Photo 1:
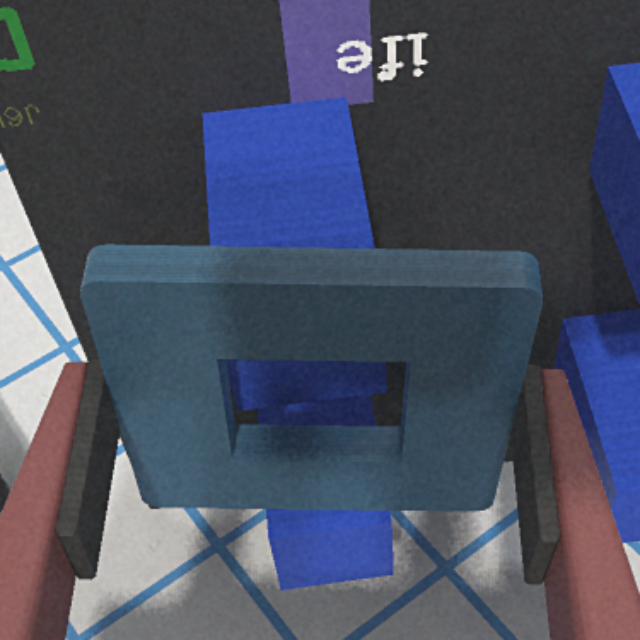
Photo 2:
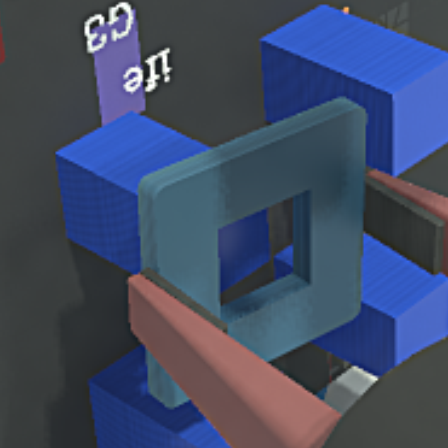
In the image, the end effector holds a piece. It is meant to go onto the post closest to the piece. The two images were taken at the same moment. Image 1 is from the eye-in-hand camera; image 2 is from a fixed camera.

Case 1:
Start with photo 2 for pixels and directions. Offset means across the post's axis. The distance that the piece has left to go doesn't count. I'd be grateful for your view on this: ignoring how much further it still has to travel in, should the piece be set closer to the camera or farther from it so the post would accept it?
closer
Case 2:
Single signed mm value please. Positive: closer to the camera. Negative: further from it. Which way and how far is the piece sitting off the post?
-1
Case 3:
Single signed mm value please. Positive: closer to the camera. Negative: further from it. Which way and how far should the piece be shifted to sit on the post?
1
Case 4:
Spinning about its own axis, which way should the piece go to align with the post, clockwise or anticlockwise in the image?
It should go anticlockwise.
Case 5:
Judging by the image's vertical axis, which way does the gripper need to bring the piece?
Down
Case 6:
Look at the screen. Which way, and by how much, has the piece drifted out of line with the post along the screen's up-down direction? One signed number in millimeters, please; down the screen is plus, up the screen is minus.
-1 mm
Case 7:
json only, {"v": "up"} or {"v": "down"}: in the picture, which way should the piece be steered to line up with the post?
{"v": "down"}
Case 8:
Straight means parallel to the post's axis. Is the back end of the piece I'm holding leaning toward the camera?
Yes.
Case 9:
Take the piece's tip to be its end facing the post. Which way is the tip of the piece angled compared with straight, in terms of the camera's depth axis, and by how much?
Away from the camera, 5°
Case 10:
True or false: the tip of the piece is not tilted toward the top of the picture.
False
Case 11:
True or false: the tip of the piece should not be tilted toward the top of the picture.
True
